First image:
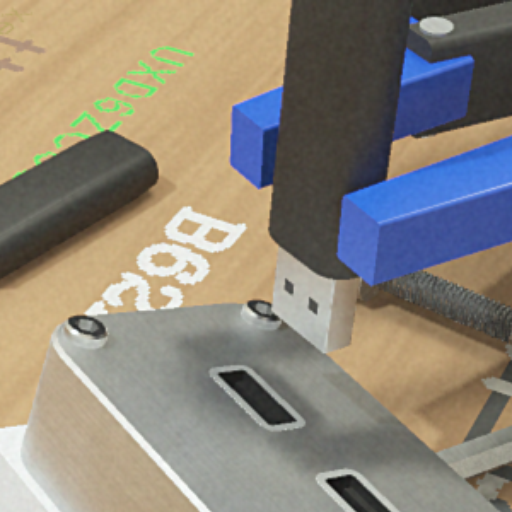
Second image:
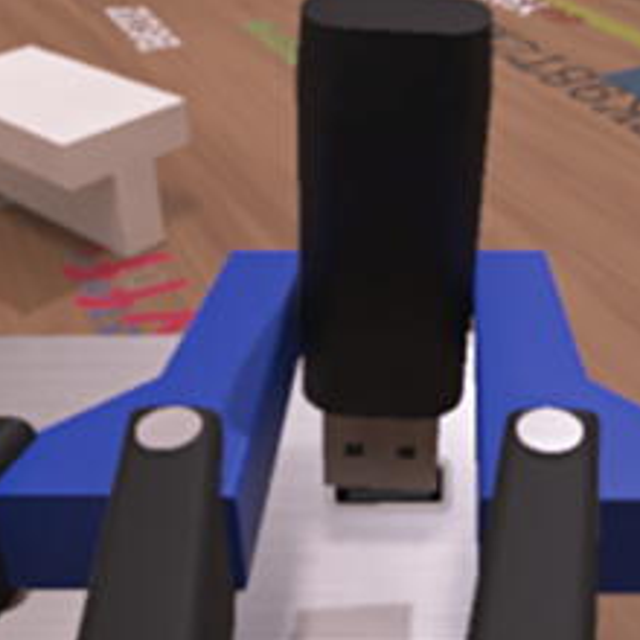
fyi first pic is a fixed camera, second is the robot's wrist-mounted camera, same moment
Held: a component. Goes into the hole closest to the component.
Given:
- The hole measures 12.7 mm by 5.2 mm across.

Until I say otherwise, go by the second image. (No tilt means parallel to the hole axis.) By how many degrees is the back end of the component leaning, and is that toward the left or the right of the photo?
5°, toward the right.
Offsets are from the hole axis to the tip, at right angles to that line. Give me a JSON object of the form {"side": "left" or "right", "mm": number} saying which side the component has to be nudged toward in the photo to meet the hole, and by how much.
{"side": "right", "mm": 0.9}
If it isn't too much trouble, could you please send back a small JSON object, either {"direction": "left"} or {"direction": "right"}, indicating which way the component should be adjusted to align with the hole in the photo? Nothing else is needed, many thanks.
{"direction": "right"}
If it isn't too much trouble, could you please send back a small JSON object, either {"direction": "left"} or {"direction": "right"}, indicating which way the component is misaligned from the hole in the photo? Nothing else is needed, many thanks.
{"direction": "left"}
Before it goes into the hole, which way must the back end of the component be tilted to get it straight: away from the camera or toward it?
The back end must be tilted 12° toward the camera.
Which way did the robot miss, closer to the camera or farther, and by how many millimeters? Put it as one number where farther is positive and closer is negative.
-4.9 mm
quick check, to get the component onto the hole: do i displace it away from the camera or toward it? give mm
away from the camera, 4.9 mm
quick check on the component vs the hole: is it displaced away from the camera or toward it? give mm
toward the camera, 4.9 mm
